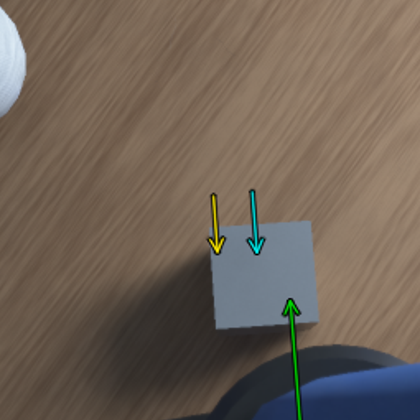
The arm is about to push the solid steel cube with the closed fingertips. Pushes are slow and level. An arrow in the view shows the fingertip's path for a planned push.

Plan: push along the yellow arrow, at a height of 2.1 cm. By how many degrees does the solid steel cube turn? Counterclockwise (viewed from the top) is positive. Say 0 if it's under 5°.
15
